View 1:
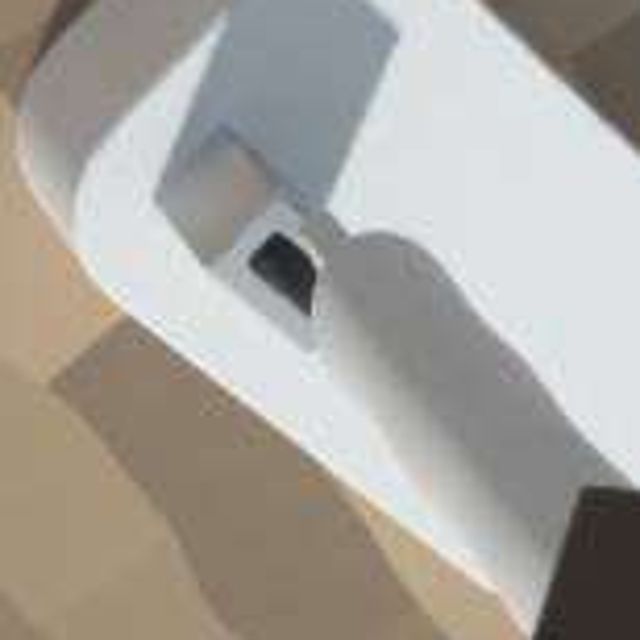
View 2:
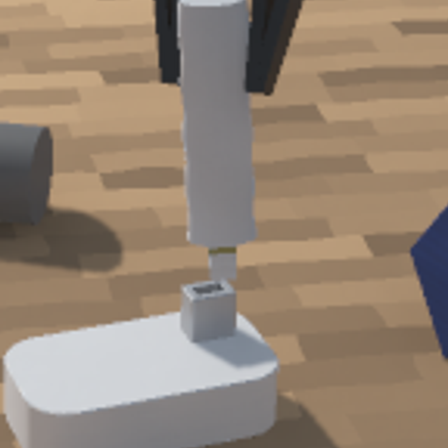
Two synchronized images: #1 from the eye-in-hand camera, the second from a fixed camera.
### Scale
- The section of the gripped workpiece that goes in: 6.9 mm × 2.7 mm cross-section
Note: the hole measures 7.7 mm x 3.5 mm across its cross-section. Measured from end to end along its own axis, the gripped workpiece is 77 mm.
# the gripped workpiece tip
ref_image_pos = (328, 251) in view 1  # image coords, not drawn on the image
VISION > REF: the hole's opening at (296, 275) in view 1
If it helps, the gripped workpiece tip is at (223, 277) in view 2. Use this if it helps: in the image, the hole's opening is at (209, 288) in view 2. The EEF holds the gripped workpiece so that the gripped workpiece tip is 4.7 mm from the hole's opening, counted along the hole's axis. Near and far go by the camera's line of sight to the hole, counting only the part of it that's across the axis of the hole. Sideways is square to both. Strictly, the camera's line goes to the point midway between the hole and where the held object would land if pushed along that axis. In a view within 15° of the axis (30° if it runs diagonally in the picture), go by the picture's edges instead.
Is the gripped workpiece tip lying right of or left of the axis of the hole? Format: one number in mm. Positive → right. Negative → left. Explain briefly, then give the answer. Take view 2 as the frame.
Leading end at (223, 277), hole at (209, 288)
Gap along the axis ≈ 4.7 mm
Pushed straight in, it lands at (223, 293)
Its miss has a component of 14.0 px right
Scale that way ≈ 3.98 px/mm
Offset = 14.0 / 3.98 = 3.5 mm
Answer: 3.5
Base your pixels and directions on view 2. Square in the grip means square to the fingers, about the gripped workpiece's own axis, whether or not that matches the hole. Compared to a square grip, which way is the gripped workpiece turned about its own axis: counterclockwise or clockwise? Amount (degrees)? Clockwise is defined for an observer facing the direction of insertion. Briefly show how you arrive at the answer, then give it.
Across its leading end, its midline runs from (209, 278) to (237, 276)
Square in the fingers, that would run from (210, 275) to (236, 279)
So it's rolled about 21° counterclockwise
Answer: Counterclockwise, 21 degrees
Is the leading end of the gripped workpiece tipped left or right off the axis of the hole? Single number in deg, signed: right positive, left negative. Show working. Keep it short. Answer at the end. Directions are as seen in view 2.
Leading end at (223, 277)
50 mm back along its center line: (216, 100)
If it were straight, that would be at (229, 99)
The difference has a component of 13.2 px left
At about 4.17 px/mm, that's 13.2 / 4.17 = 3.2 mm
Its back end leans asin(3.2 / 50) = 4° that way, so its leading end points right
Answer: 4
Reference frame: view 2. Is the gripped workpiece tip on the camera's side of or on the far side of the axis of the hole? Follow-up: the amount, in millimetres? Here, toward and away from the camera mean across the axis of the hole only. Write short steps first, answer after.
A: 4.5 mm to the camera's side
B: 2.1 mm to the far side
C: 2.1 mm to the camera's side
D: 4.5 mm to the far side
View 2: leading end at (223, 277), hole at (209, 288)
View 1: leading end at (328, 251), hole at (296, 275)
Let g be the gap along the axis, d the offset away from view 2's camera, and s the offset to the right in view 2
s ≈ 3.5 mm
In view 2 it looks 3.0 mm out along the axis: 0.86 g + 0.51 d = 3.0
In view 1 it looks 2.9 mm across the axis (right is positive): -0.97 d + 0.24 s = 2.9
Solving: g = 4.7 mm, d = -2.1 mm
Answer: C
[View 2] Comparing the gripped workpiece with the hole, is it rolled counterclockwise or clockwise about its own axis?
Clockwise
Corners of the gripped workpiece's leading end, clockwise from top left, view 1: (294, 225), (327, 206), (362, 275), (330, 295)
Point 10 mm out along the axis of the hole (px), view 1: (344, 334)
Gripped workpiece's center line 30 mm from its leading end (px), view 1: (503, 465)
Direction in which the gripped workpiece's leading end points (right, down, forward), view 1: [-0.51, -0.40, 0.76]
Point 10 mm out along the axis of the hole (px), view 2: (210, 254)
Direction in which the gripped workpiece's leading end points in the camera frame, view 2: [0.09, 0.91, 0.40]
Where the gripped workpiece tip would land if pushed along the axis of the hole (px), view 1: (306, 224)
